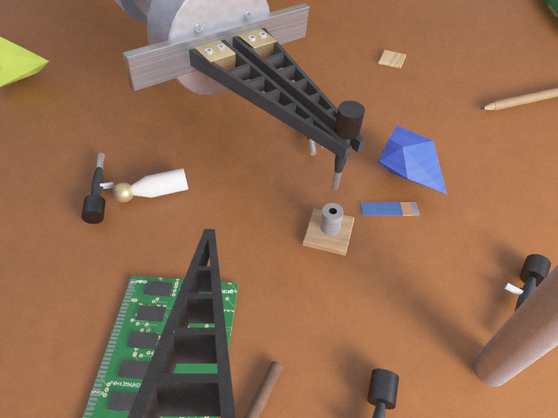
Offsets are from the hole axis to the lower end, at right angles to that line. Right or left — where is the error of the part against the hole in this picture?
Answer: Left

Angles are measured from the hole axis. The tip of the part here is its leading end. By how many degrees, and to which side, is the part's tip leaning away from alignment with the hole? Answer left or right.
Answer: 2.2 degrees, left

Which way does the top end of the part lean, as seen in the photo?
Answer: Right

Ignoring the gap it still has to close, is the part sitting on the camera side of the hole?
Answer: No

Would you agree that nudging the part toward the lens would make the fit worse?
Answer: No

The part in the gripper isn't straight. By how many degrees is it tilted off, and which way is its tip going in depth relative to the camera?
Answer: 1.7°, tip away from the camera

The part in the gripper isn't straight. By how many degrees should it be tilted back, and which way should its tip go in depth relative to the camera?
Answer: 1.7°, tip toward the camera
